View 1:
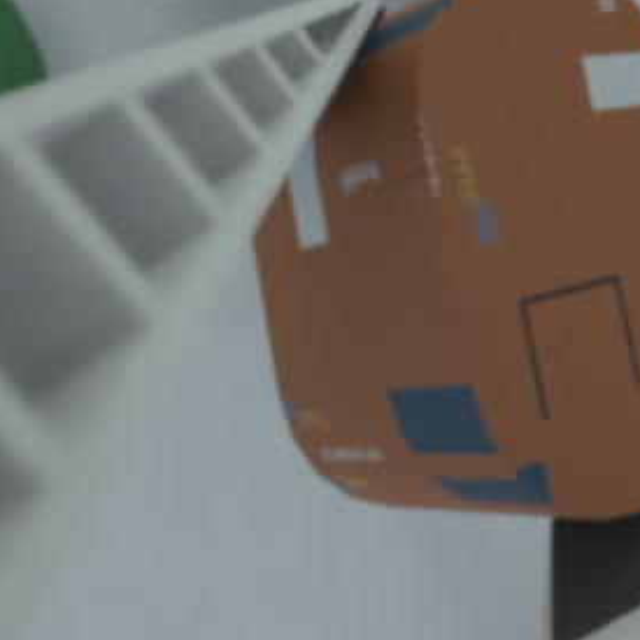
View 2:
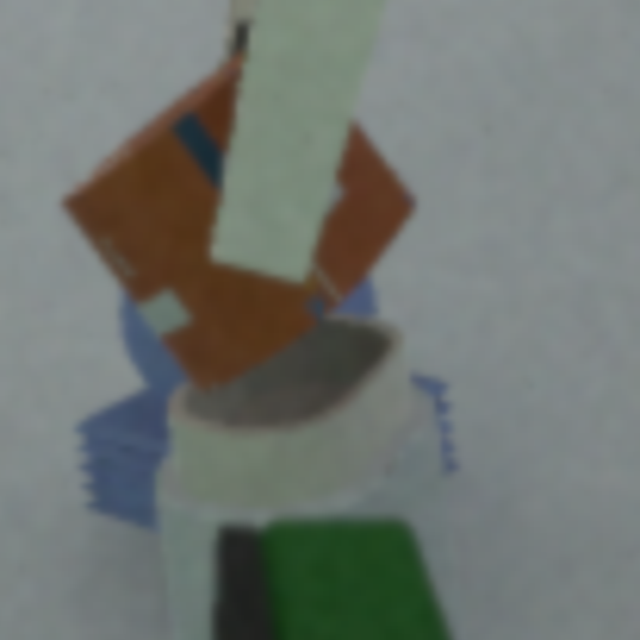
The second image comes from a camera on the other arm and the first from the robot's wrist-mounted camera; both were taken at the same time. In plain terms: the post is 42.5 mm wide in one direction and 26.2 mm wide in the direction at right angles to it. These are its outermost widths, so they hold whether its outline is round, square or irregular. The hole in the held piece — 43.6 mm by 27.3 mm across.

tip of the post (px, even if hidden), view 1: (433, 252)
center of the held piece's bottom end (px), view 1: (394, 265)
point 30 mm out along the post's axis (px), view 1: (457, 264)
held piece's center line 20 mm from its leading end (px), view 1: (511, 239)
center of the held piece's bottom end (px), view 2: (310, 293)
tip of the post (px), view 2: (287, 370)
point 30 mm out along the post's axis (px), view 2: (260, 162)
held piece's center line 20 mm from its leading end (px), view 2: (222, 175)
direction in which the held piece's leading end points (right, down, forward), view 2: [0.60, 0.80, -0.09]
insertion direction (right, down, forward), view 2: [0.14, 0.98, 0.13]
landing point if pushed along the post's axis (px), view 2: (321, 372)
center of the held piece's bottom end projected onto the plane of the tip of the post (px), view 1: (390, 261)
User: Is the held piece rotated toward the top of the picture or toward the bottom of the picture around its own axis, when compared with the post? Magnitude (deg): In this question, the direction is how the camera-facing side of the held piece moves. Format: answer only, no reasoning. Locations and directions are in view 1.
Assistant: 3 degrees down
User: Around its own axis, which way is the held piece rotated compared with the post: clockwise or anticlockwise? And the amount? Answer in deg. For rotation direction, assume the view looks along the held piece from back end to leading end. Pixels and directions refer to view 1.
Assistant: 3 degrees anticlockwise
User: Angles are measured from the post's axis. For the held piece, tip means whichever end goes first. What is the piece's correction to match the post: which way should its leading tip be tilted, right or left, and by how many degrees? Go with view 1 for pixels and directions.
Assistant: Right, 30 degrees
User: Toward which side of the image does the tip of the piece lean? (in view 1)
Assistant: Left
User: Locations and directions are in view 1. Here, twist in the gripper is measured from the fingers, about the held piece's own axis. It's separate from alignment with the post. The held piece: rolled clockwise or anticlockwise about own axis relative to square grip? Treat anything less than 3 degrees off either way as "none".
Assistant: clockwise
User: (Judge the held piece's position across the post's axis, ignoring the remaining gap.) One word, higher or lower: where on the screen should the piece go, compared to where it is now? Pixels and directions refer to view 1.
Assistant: higher
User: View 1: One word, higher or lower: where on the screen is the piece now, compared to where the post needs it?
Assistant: lower
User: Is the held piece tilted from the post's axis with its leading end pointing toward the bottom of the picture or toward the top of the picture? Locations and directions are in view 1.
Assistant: down
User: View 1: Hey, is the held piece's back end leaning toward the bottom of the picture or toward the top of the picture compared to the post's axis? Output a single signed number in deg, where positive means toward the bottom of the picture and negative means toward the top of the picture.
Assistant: -9
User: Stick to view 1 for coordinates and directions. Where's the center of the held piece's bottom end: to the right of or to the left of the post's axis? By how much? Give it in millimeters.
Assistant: 5 mm left
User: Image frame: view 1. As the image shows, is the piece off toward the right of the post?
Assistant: No
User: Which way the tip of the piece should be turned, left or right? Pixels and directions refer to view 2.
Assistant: It should be turned to the left.
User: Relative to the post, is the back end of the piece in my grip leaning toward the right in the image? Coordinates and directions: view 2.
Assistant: No
